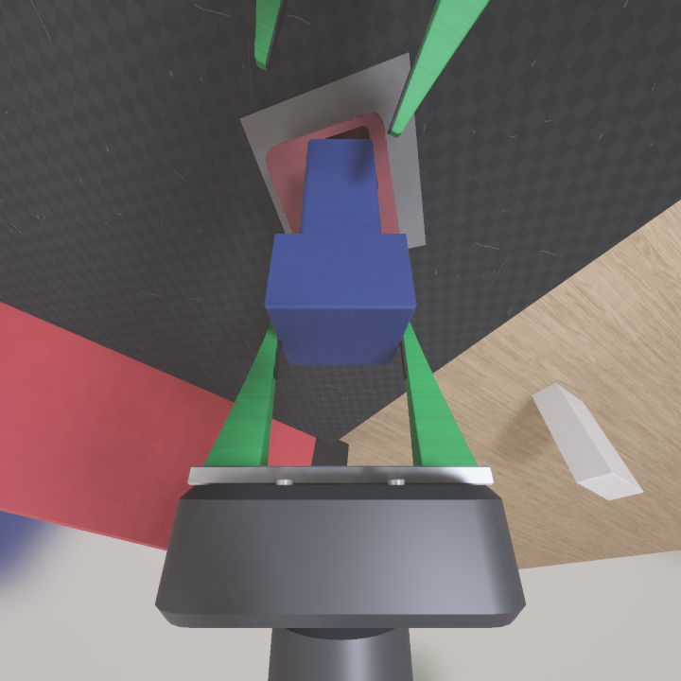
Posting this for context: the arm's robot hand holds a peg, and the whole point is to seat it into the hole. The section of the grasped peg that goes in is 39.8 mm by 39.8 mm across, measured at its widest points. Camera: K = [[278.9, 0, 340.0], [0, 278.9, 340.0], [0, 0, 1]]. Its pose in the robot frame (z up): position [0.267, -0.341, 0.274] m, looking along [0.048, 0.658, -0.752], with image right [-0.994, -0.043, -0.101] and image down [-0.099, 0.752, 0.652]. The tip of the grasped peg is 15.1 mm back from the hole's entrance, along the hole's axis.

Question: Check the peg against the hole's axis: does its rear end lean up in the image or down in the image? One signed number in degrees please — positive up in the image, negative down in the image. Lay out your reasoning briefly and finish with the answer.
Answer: Tip at [340, 171]
50 mm back along its center line: [340, 224]
If it were straight, that would be at [330, 189]
The difference has a component of 36.0 px down in the image
At about 1.93 px/mm, that's 36.0 / 1.93 = 18.7 mm
Its rear end leans asin(18.7 / 50) = 22° that way, so its tip points up in the image
Answer: -22
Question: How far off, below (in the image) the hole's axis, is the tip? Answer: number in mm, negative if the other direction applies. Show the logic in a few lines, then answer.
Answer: Tip at [340, 171], hole at [345, 169]
Gap along the axis ≈ 15.1 mm
Pushed straight in, it lands at [342, 167]
Its miss has a component of 2.1 px up in the image
Scale that way ≈ 1.65 px/mm
Offset = 2.1 / 1.65 = 1.3 mm
Answer: -1.3
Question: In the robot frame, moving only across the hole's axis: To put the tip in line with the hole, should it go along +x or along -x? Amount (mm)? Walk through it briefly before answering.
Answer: Move right ≈ 1.8 mm, along [-1.00, -0.04, 0.00]
Move down in the image ≈ 1.3 mm, along [-0.04, 1.00, 0.00]
x: 1.8 × -1.0 + 1.3 × -0.04 = -1.9 mm
Answer: 1.9 mm -x
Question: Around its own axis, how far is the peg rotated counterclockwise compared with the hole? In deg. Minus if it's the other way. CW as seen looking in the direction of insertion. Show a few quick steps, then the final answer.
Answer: Across its tip, its midline runs from [312, 171] to [368, 171]
Matched to the hole, that would run from [314, 179] to [368, 162]
So it's rolled about 17° clockwise
Answer: -17
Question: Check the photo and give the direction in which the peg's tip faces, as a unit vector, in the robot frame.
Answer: [0.11, -0.37, -0.92]
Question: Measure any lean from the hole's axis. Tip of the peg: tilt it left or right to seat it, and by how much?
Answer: Right by 5°
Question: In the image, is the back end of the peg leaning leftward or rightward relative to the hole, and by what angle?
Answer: Rightward, 5°
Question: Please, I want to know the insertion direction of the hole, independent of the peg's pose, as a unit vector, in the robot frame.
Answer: [0.00, 0.00, -1.00]
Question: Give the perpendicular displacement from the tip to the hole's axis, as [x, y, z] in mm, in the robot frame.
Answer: [-1.8, 1.2, 0.0]
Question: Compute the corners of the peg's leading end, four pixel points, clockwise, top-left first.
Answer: [309, 140], [371, 140], [366, 197], [314, 197]
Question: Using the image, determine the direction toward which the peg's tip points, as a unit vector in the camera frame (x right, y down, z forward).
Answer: [0.00, -0.89, 0.46]
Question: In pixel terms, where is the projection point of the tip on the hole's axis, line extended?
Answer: [343, 173]
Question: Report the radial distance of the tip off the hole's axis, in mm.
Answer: 2.2
